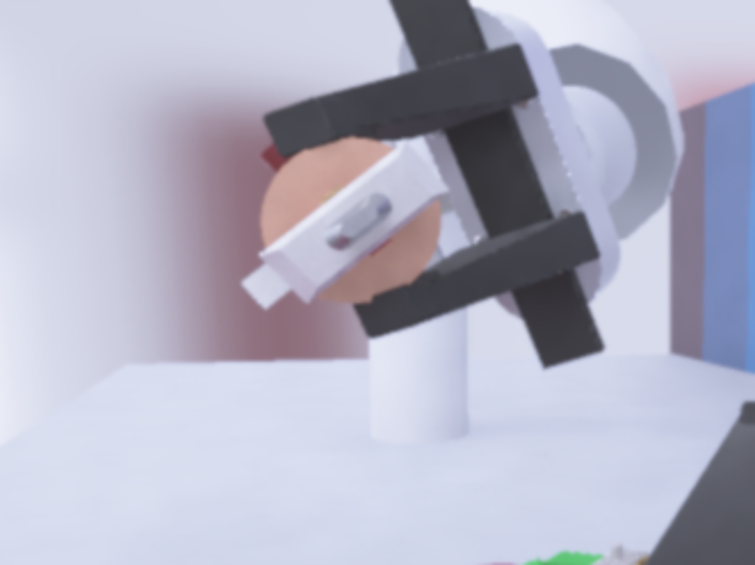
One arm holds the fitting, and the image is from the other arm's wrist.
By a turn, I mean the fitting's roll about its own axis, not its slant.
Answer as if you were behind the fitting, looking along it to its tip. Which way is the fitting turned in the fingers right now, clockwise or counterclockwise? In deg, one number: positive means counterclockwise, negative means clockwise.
-19
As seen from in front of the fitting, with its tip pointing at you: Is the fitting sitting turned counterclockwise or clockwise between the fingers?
counterclockwise
